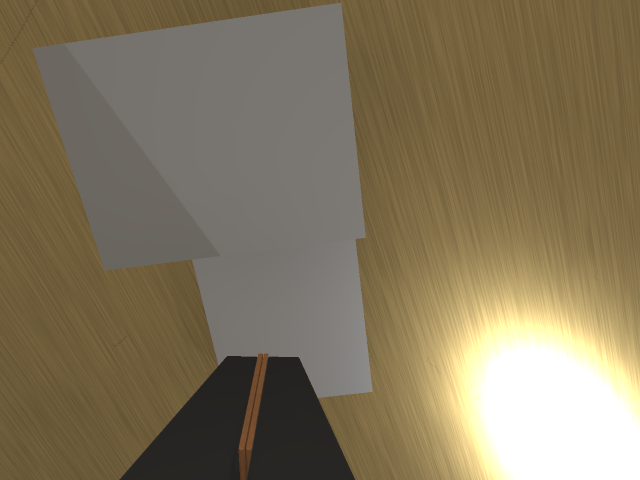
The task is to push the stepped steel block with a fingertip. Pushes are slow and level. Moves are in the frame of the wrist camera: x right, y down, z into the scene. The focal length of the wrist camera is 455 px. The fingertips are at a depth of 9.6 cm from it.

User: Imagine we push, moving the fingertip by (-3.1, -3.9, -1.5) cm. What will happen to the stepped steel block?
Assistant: It slides, and turns clockwise by about 20° (seen from above).
